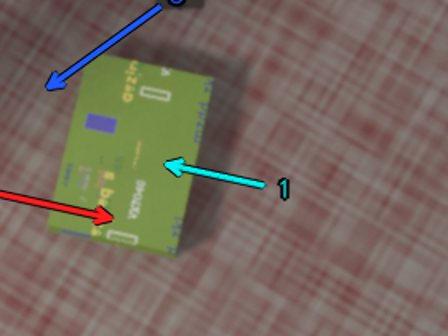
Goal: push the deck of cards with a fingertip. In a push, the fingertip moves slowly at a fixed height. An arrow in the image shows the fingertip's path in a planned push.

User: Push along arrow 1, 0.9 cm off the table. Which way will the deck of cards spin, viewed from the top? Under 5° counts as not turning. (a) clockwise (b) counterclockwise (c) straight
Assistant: c
